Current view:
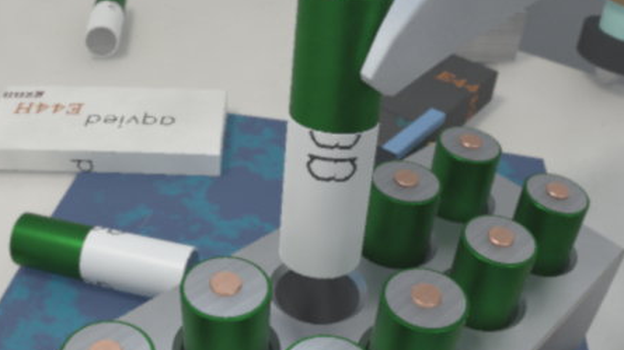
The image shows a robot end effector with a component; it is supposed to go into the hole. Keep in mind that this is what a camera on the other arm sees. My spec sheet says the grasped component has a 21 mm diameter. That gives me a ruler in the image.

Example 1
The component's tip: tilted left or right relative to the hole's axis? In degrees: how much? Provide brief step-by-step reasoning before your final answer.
Tip at (319, 254)
50 mm back along its center line: (338, 71)
If it were straight, that would be at (340, 82)
The difference has a component of 3.2 px left
At about 4.57 px/mm, that's 3.2 / 4.57 = 0.7 mm
Its top leans asin(0.7 / 50) = 1° that way, so its tip points right
Answer: Right, 1°
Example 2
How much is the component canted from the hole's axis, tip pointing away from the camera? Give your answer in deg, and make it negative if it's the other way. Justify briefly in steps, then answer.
Tip at (319, 254)
50 mm back along its center line: (338, 71)
If it were straight, that would be at (340, 82)
The difference has a component of 12.4 px farther from the camera
At about 2.06 px/mm, that's 12.4 / 2.06 = 6.0 mm
Its top leans asin(6.0 / 50) = 7° that way, so its tip points closer to the camera
Answer: -7
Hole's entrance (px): (318, 288)
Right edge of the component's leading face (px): (360, 259)
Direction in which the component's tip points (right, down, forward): [-0.10, 0.84, 0.53]
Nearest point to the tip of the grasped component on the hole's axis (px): (322, 252)
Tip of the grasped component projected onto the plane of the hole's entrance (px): (315, 291)
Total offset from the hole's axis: 1.4 mm
